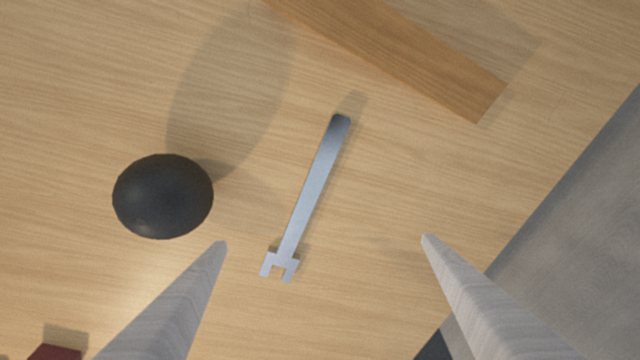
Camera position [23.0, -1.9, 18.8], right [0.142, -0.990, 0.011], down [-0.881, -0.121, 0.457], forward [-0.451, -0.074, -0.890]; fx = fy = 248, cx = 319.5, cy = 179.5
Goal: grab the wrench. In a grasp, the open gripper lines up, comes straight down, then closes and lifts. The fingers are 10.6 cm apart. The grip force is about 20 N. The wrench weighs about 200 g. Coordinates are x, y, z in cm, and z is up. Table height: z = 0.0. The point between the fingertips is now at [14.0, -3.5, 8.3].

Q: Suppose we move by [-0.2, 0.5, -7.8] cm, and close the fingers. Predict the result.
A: It slips out of the fingers as they lift.

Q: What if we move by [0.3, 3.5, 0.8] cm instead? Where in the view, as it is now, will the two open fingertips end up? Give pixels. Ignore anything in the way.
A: [149, 244] and [362, 236]

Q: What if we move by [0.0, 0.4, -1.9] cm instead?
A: [230, 223] and [404, 217]

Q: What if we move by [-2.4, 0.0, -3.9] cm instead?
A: [245, 233] and [390, 228]

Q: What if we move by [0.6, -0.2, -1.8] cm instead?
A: [239, 217] and [416, 211]
